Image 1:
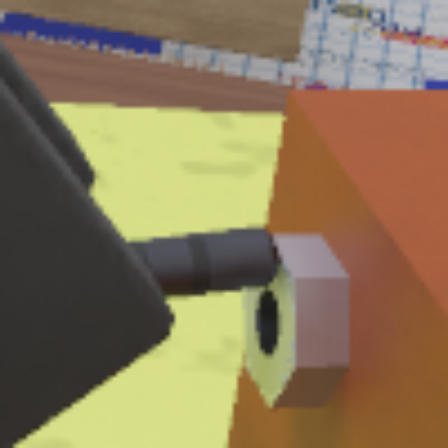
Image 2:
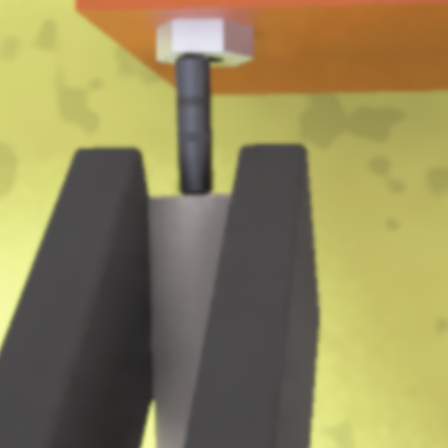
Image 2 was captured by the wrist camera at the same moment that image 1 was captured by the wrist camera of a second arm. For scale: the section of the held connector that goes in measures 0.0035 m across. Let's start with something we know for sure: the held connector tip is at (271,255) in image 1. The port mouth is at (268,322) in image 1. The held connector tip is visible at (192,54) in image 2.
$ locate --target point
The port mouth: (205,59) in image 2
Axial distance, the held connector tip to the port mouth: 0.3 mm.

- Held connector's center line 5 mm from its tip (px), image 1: (187,265)
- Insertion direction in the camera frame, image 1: [0.95, -0.04, 0.30]
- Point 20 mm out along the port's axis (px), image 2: (205,254)
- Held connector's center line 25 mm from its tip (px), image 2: (199,306)
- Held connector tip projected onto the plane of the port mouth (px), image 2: (192,52)
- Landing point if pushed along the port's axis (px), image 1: (276,255)
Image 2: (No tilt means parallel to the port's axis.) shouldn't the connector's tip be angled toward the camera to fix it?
no
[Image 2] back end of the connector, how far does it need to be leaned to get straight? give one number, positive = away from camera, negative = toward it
-6°
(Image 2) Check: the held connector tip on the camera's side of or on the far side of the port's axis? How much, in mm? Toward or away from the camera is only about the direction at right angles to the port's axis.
Camera's side, 3.9 mm
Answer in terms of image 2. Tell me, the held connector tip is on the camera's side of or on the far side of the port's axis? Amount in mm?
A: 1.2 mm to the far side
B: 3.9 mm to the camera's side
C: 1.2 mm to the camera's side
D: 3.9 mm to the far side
B
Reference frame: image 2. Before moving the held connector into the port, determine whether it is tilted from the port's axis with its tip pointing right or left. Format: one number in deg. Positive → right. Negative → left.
-1
